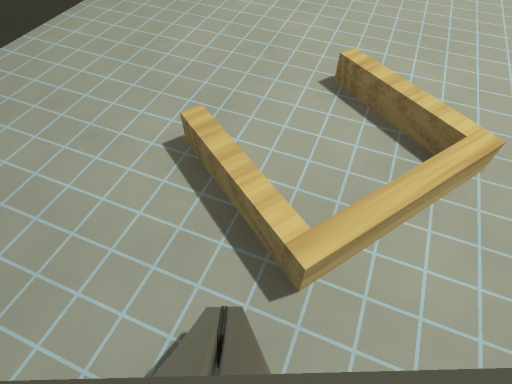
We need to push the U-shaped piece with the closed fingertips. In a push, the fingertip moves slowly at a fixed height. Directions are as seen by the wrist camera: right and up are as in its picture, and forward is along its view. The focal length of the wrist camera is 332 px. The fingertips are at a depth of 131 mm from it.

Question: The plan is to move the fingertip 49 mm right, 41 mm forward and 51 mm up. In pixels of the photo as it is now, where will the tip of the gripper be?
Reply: [325, 191]

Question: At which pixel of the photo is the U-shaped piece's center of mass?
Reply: [352, 158]

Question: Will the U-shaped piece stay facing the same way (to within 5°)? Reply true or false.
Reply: true
